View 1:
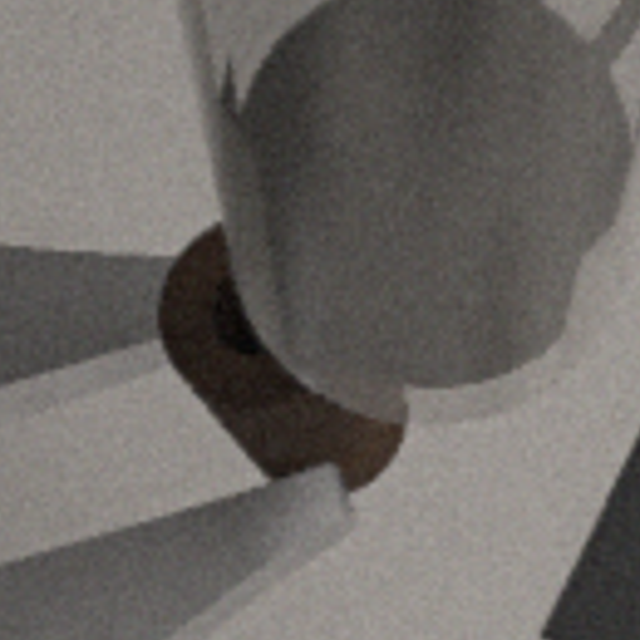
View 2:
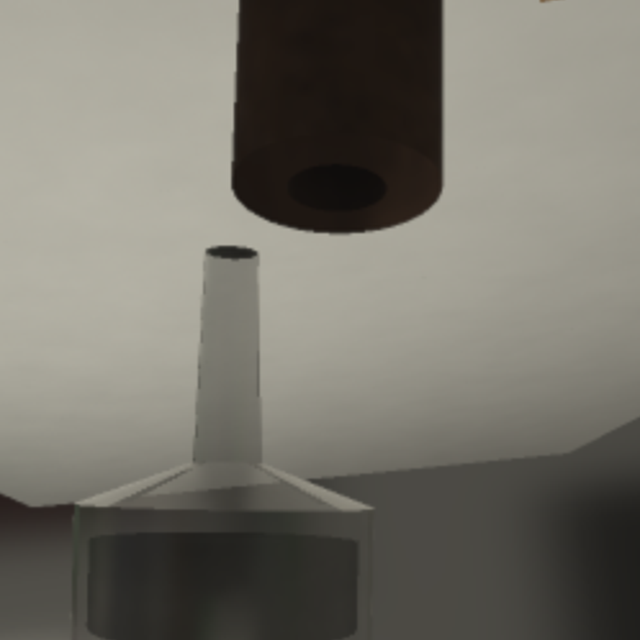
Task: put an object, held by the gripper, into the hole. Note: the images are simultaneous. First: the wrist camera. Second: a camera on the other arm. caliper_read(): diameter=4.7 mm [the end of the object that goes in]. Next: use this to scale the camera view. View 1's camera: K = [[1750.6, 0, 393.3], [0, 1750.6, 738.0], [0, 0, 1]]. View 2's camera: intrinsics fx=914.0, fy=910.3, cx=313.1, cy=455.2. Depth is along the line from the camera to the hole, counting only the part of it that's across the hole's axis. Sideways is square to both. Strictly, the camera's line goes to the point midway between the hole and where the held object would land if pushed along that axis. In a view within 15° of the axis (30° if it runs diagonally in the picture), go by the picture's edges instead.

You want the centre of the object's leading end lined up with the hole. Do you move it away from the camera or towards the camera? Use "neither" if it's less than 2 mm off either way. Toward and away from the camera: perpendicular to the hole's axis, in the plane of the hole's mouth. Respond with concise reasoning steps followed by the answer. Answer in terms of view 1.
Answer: View 1: tip at (424, 364), hole at (256, 309)
View 2: tip at (231, 252), hole at (336, 189)
Let g be the gap along the axis, d the offset away from view 1's camera, and s the offset to the right in view 1
s ≈ 7.6 mm
In view 1 it looks -8.3 mm out along the axis: 0.41 g + 0.91 d - 0.07 s = -8.3
In view 2 it looks 4.4 mm out along the axis: 0.89 g - 0.08 d + 0.45 s = 4.4
Solving: g = 0.3 mm, d = -8.7 mm
Answer: away
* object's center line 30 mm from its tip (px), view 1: (435, 111)
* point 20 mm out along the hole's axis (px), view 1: (168, 170)
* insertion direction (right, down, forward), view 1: [0.15, 0.12, 0.98]
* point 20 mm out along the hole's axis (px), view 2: (330, 514)
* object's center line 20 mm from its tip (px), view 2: (225, 535)
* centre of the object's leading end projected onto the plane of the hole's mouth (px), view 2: (232, 247)
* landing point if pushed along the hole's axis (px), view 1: (425, 367)
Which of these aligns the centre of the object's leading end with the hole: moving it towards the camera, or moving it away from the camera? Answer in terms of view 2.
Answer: towards
